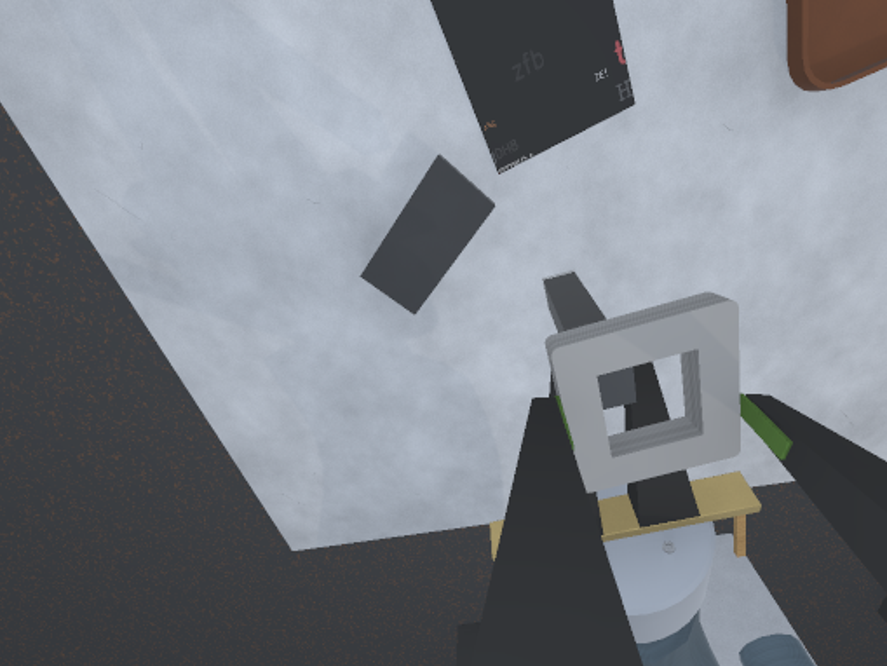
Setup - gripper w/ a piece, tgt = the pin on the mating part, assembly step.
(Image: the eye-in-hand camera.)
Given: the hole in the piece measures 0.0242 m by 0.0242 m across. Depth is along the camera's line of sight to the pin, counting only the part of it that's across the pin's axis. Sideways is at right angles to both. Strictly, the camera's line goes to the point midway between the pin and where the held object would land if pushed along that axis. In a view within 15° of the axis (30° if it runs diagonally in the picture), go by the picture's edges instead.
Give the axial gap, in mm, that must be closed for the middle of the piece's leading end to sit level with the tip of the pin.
4.7 mm
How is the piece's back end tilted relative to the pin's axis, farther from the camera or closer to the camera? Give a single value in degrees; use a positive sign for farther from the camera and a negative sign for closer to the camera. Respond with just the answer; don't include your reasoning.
-5
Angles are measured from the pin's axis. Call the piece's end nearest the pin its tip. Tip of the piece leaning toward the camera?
No
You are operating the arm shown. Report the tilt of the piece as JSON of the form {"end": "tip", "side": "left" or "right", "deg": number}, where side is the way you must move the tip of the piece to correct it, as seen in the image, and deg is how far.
{"end": "tip", "side": "right", "deg": 5}
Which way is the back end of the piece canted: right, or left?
It's canted right.
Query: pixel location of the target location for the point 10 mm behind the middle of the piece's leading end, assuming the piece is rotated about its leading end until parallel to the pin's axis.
(650, 410)
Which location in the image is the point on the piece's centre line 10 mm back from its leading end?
(651, 405)
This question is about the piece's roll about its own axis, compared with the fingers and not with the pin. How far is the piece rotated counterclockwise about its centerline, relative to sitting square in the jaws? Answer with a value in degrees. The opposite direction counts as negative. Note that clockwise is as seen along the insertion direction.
15
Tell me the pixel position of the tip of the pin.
(611, 388)
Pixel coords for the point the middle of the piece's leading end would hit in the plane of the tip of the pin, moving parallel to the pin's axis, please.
(632, 381)
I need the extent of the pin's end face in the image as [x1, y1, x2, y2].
[584, 362, 636, 412]
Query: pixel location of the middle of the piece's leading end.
(637, 389)
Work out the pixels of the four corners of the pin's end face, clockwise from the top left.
(584, 374), (632, 362), (636, 402), (591, 412)
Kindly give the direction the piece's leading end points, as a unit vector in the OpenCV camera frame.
[-0.05, -0.43, 0.90]
